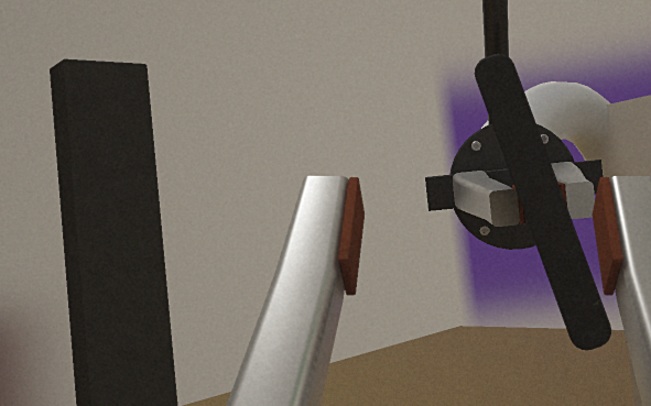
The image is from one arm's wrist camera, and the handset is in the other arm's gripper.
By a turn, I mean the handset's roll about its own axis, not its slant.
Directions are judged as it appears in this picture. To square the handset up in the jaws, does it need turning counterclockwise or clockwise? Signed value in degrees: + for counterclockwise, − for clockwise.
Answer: -14

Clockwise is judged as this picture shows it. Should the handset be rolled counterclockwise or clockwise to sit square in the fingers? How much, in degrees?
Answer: clockwise, 14 degrees

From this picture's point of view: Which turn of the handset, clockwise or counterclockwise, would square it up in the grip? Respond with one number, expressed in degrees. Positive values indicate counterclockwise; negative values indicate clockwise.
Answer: -14
